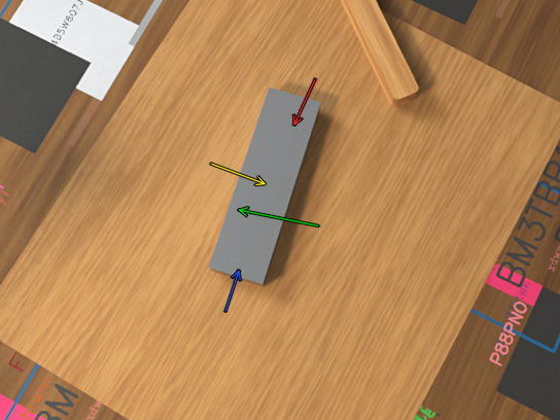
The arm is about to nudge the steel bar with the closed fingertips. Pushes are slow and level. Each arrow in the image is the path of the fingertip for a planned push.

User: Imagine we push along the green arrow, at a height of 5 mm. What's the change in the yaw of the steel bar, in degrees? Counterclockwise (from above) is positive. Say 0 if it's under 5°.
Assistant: -35
